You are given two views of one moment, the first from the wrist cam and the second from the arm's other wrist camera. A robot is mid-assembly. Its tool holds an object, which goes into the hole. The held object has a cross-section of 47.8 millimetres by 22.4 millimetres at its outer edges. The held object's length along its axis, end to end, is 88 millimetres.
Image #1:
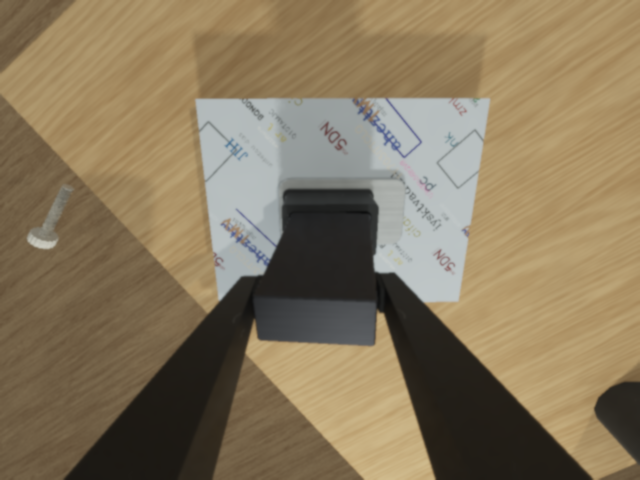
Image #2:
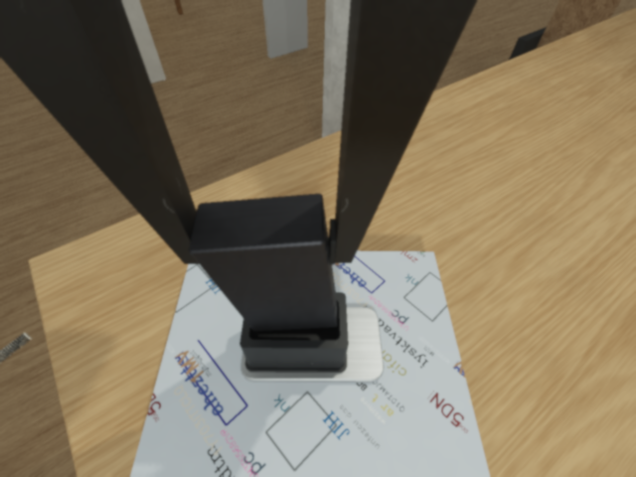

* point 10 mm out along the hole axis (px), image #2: (294, 310)
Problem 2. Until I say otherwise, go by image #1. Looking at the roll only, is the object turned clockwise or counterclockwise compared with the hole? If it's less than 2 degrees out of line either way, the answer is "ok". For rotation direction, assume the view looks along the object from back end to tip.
ok
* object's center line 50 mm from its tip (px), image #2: (277, 269)
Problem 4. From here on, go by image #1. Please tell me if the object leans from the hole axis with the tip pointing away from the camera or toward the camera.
toward
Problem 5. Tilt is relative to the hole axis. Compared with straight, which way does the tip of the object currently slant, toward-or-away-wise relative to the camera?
Toward the camera
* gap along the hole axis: 5.5 mm
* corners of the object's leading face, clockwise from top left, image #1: (291, 213), (369, 214), (367, 246), (293, 244)
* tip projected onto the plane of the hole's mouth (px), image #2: (295, 314)
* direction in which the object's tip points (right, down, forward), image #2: [0.10, 0.53, 0.84]
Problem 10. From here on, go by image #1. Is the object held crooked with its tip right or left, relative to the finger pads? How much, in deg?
right, 6.5 degrees
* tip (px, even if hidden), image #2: (294, 310)
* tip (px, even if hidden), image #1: (330, 229)
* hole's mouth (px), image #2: (295, 318)
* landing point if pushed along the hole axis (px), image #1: (329, 227)
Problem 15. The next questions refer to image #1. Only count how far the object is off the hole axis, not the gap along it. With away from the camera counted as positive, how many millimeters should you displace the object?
2.6 mm
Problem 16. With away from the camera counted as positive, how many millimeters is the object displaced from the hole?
-2.6 mm
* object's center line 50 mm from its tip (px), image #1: (323, 271)
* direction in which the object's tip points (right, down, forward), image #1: [0.10, -0.43, 0.90]
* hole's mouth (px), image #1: (330, 231)
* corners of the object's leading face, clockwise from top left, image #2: (256, 295), (334, 290), (336, 325), (253, 330)
